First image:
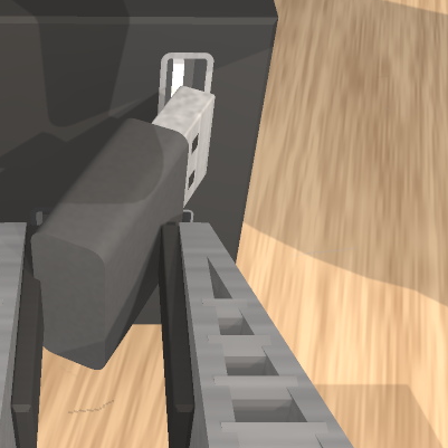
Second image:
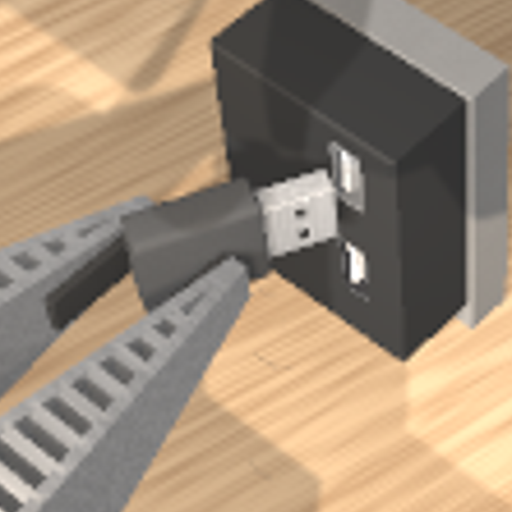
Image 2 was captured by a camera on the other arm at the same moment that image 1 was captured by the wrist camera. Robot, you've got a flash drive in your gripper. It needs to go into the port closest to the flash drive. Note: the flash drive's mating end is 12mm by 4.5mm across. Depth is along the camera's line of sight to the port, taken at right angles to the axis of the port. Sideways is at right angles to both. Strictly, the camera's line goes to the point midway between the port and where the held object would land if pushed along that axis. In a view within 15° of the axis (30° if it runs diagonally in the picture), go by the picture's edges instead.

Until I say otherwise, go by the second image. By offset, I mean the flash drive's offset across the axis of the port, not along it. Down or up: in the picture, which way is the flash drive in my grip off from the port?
down
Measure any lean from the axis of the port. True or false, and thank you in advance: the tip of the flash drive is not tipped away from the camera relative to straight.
True
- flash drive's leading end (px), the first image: (194, 130)
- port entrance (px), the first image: (183, 101)
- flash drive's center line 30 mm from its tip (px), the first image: (80, 291)
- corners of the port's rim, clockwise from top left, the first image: (167, 58), (207, 58), (198, 141), (161, 141)
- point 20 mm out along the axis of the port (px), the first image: (195, 208)
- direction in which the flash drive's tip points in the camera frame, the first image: [0.45, -0.66, 0.60]
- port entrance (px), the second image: (347, 177)
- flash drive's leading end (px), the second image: (332, 202)
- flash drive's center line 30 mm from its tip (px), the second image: (148, 262)
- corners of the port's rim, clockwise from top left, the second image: (333, 145), (356, 160), (360, 209), (337, 194)
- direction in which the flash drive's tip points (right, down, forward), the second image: [0.91, -0.30, 0.28]
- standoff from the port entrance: 0.5 cm
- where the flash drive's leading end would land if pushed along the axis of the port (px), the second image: (352, 184)
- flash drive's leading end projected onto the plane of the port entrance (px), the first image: (191, 108)
